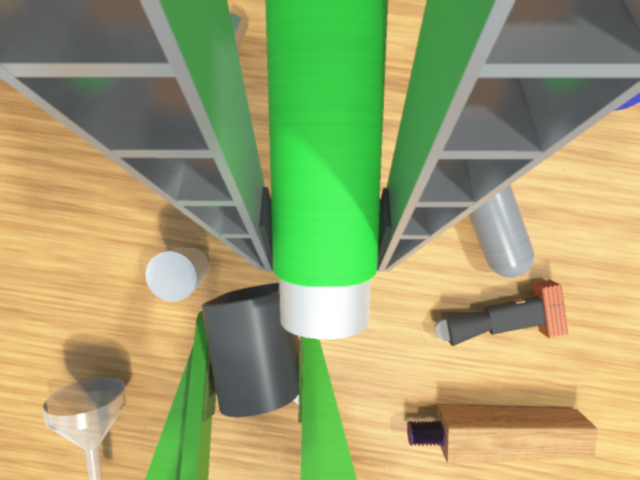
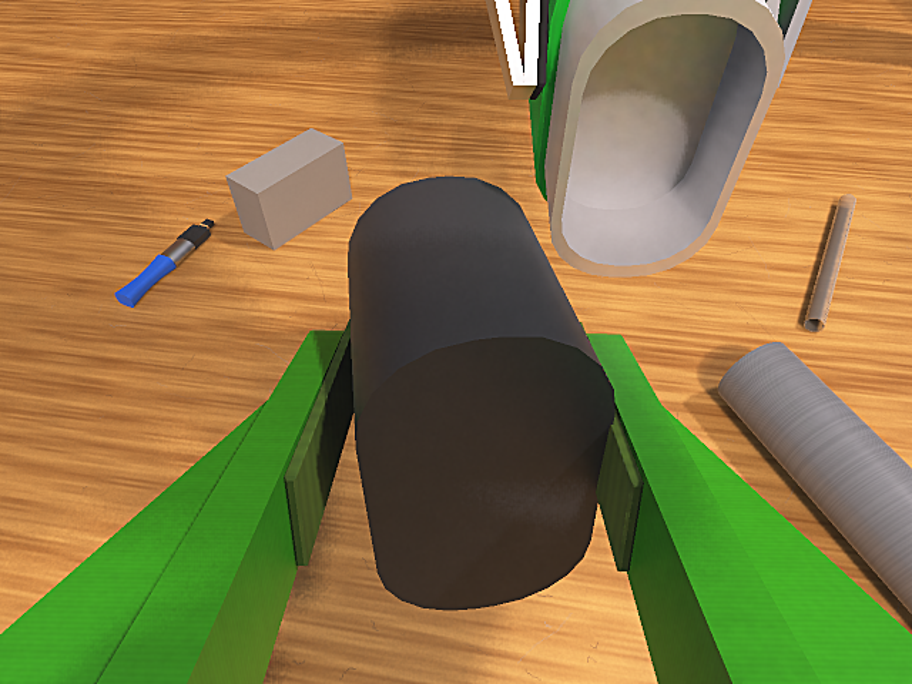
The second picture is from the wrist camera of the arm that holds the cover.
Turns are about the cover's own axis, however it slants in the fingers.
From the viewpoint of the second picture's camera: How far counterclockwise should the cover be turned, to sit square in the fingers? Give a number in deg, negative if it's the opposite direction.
-1
